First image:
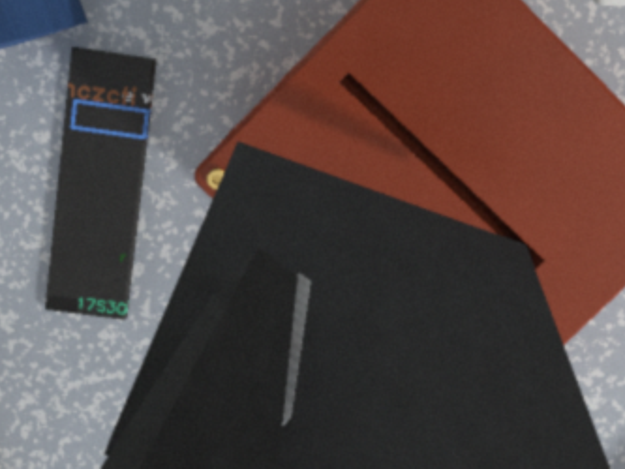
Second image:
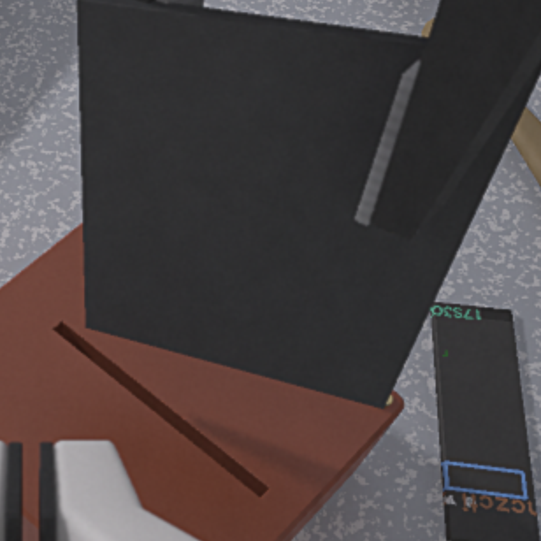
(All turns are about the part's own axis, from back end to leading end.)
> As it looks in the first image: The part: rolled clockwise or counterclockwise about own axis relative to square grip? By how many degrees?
counterclockwise, 17.9 deg
